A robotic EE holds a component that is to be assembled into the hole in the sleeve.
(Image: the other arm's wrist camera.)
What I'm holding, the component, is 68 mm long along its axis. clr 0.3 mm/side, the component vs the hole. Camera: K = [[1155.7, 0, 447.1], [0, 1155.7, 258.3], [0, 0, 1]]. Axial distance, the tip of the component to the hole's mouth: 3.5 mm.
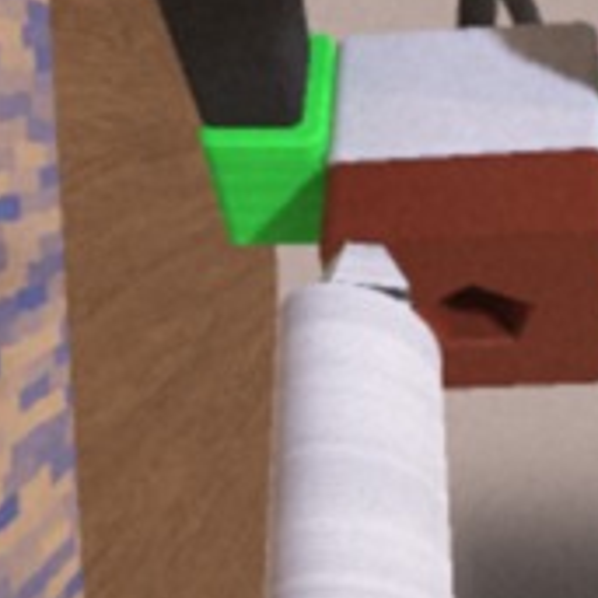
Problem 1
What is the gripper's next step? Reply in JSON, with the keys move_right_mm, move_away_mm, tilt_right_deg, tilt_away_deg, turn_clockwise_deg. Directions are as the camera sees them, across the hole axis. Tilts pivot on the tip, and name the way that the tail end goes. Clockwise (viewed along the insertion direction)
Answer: {"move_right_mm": 9.4, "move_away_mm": 13.3, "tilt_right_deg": -3, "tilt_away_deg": 0, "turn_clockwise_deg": 17}
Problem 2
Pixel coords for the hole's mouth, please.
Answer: (476, 319)
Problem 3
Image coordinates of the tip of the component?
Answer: (360, 260)
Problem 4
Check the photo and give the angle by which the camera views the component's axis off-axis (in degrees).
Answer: 54 deg
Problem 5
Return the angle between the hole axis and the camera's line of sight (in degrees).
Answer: 57 deg
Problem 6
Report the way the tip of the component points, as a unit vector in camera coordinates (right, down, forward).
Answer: [-0.05, -0.81, 0.58]
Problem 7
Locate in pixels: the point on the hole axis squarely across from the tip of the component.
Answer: (477, 354)
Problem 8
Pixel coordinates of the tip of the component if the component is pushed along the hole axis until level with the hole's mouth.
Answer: (362, 222)
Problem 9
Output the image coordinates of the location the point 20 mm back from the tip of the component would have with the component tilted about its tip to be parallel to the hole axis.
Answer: (345, 513)
